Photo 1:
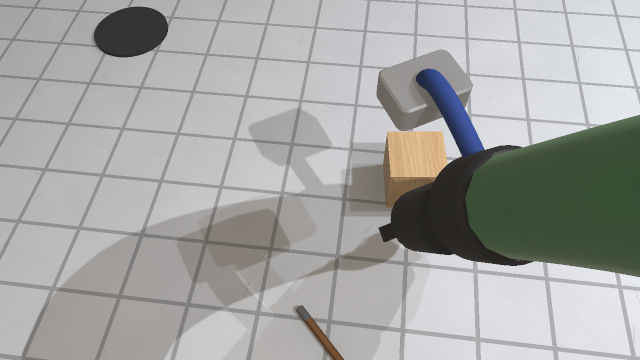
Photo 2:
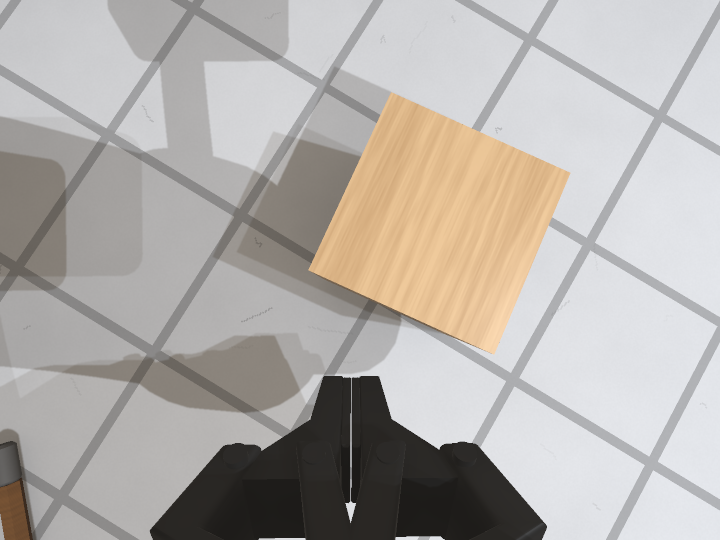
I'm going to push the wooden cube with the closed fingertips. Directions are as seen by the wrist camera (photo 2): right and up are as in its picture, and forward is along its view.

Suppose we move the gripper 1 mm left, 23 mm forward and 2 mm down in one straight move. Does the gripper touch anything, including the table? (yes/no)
no

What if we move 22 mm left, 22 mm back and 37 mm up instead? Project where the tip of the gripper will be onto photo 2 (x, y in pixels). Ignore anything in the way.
(242, 261)

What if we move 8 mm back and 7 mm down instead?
(350, 446)

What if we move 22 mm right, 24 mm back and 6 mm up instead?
(458, 415)

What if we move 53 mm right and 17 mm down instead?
(551, 469)

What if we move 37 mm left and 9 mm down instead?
(210, 438)
